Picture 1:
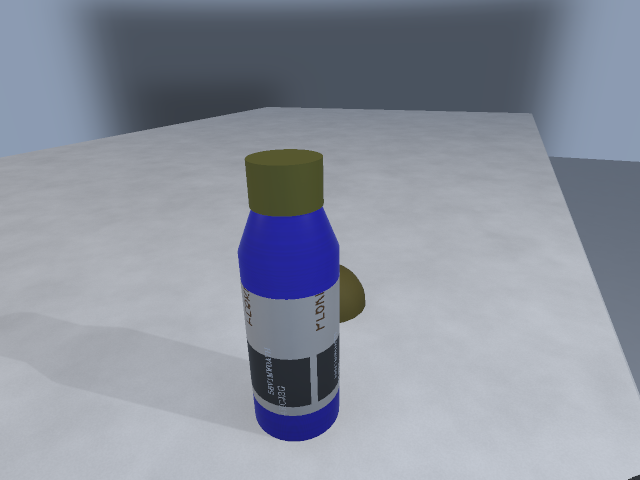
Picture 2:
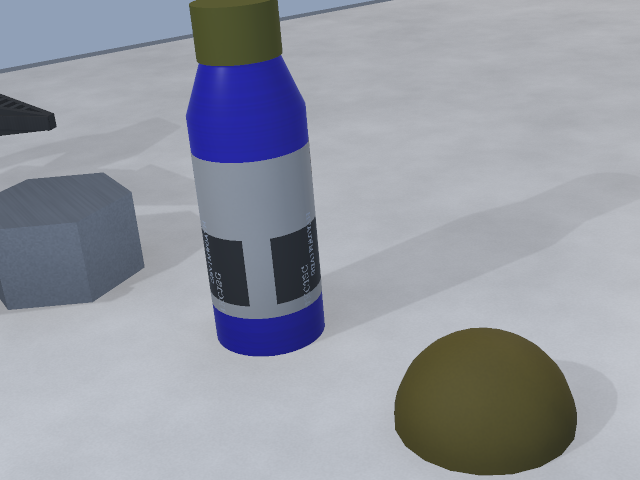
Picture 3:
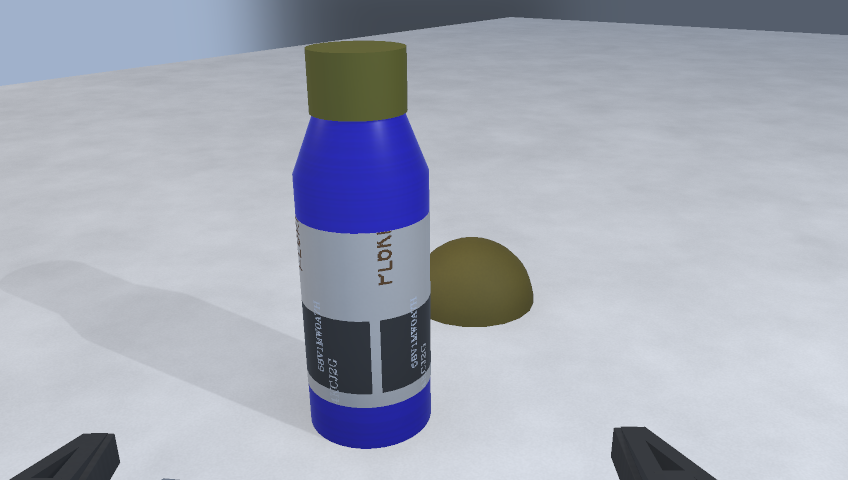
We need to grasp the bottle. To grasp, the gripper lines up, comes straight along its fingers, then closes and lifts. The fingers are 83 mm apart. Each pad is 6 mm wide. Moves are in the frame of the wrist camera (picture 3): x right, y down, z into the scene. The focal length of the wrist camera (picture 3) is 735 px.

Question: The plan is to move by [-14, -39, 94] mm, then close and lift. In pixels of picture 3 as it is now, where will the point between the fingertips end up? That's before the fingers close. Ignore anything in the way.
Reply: [344, 222]

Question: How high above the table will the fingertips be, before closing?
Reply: 68 mm

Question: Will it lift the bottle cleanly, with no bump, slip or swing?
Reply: Yes

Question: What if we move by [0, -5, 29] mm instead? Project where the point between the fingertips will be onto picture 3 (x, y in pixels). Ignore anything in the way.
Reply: [376, 381]

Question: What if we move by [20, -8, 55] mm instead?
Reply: [463, 350]

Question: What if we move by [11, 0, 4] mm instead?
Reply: [429, 437]
